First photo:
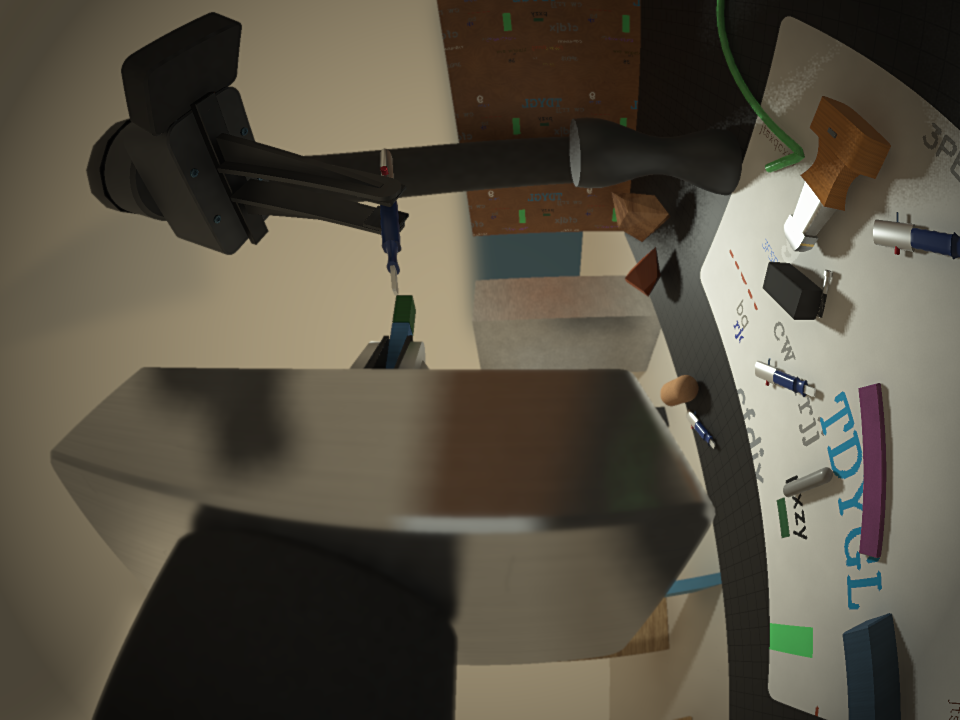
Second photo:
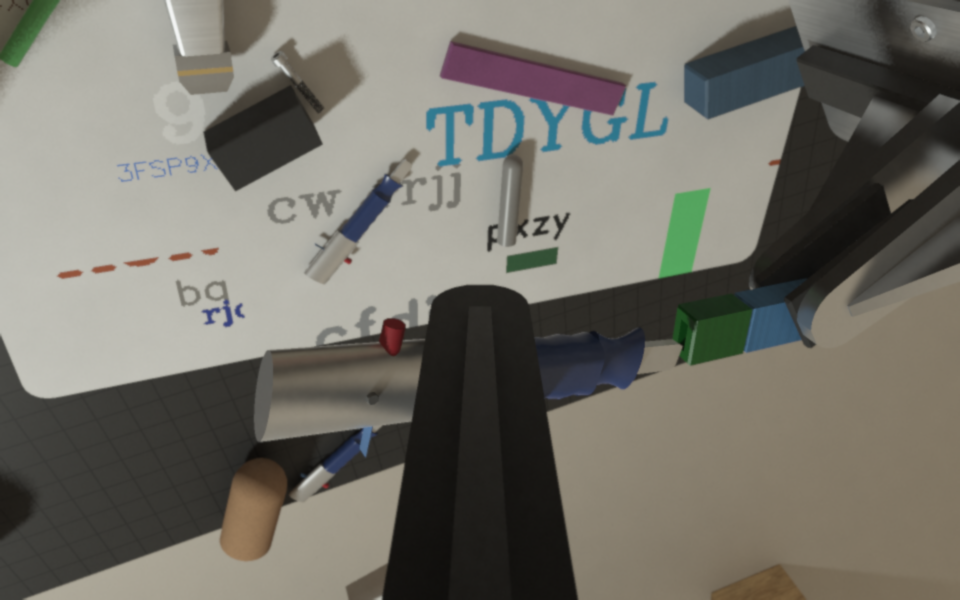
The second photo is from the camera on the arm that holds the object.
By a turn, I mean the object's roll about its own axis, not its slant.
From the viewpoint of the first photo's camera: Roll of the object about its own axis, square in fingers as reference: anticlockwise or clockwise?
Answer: anticlockwise

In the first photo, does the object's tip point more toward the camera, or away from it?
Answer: toward
